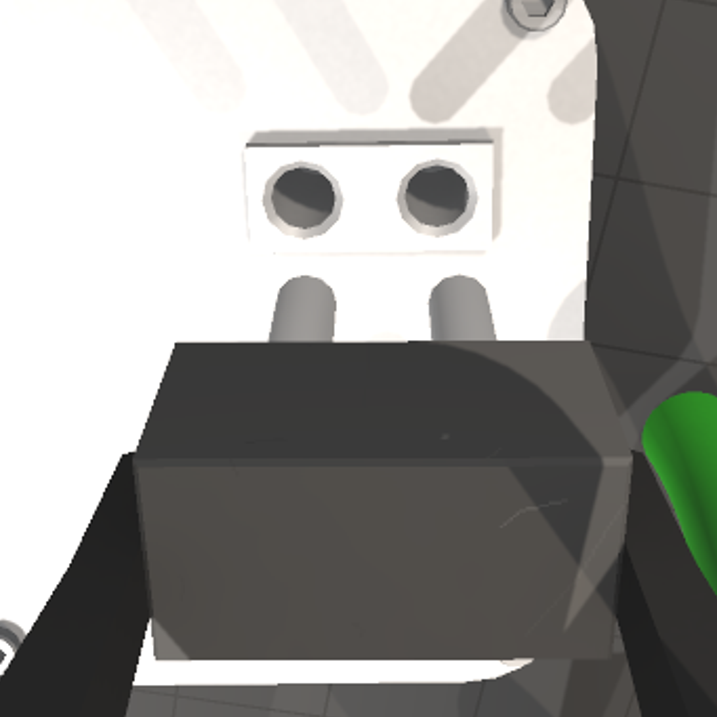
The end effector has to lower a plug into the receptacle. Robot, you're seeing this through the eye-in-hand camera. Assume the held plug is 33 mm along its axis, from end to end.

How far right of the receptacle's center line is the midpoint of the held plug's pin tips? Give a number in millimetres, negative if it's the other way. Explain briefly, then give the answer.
Tip at x=382, y=302, receptacle at x=370, y=199
Gap along the axis ≈ 14.2 mm
Pushed straight in, it lands at x=383, y=243
Its miss has a component of 14.9 px right
Scale that way ≈ 11.13 px/mm
Offset = 14.9 / 11.13 = 1.3 mm
Answer: 1.3
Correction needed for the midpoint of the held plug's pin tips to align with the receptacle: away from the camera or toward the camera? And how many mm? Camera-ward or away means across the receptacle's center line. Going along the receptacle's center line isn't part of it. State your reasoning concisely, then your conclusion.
Tip at x=382, y=302, receptacle at x=370, y=199
Gap along the axis ≈ 14.2 mm
Pushed straight in, it lands at x=383, y=243
Its miss has a component of 43.5 px away from the camera
Scale that way ≈ 10.6 px/mm
Offset = 43.5 / 10.6 = 4.1 mm
Answer: toward, 4.1 mm
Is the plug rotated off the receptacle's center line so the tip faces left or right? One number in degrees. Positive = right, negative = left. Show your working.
Tip at x=382, y=302
30 mm back along its center line: x=382, y=536
If it were straight, that would be at x=378, y=512
The difference has a component of 5.1 px right
At about 18.55 px/mm, that's 5.1 / 18.55 = 0.3 mm
Its back end leans asin(0.3 / 30) = 1° that way, so its tip points left
Answer: -1
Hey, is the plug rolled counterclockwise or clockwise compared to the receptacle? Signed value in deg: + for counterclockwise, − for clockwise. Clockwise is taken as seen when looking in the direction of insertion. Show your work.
Across its tip, its midline runs from x=277, y=302 to x=487, y=302
Matched to the receptacle, that would run from x=277, y=304 to x=487, y=300
So it's rolled about 1° clockwise
Answer: -1
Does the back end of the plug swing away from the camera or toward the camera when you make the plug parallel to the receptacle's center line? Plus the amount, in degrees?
toward, 3 degrees
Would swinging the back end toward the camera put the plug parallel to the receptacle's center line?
yes
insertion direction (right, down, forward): [0.00, -0.36, 0.93]
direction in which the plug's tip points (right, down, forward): [0.00, -0.41, 0.91]
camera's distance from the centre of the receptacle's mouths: 10.0 cm
